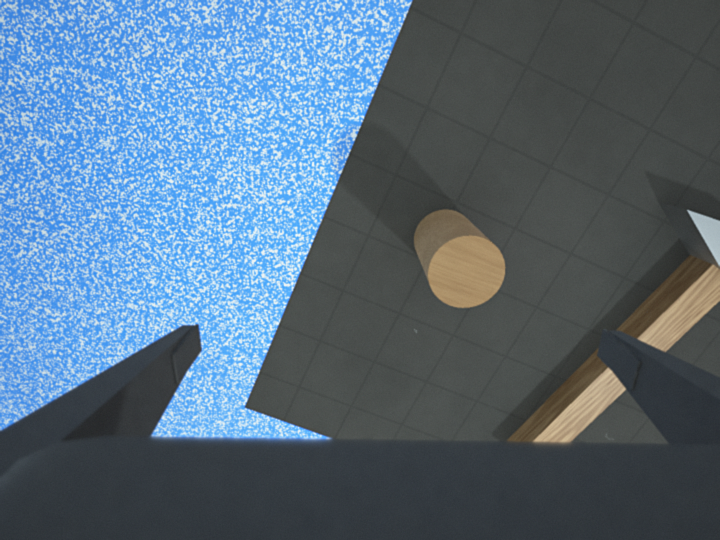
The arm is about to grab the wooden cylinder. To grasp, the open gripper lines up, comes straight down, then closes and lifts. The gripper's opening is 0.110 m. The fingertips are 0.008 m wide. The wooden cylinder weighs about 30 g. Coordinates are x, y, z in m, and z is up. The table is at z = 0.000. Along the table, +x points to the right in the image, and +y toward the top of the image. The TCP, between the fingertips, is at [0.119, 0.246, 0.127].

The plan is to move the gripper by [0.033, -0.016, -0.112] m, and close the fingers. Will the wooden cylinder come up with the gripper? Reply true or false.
true

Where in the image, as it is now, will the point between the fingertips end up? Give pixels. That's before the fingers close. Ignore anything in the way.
[443, 264]

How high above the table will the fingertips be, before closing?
0.016 m

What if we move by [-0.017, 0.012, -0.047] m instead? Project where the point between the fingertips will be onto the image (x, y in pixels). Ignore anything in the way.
[344, 248]

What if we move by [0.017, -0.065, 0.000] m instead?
[444, 516]

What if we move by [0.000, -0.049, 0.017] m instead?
[399, 527]

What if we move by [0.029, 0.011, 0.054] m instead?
[629, 459]
